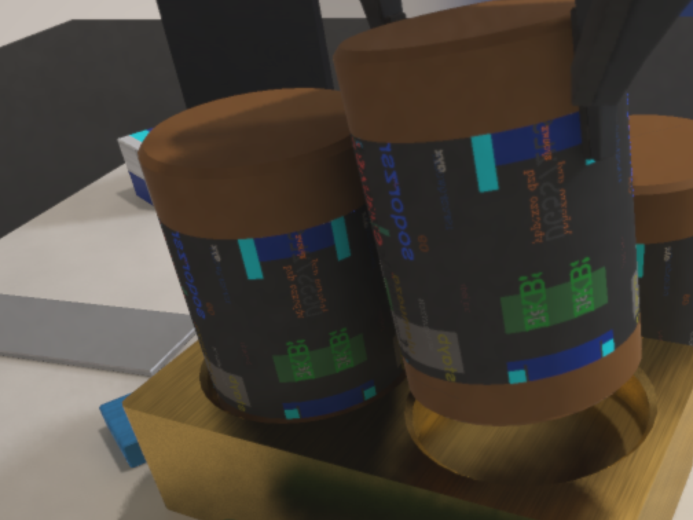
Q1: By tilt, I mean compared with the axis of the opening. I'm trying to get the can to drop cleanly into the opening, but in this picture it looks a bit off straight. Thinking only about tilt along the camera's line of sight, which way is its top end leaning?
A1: Away from the camera
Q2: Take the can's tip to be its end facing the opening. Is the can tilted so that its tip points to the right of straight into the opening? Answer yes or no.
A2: yes
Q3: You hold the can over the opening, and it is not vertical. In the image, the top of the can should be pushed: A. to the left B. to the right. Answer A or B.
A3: B
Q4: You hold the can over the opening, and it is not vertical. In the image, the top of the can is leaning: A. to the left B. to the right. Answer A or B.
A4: A
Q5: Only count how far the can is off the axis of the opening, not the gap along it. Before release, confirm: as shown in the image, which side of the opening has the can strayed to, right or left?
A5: Left
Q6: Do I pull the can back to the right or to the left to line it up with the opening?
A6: right
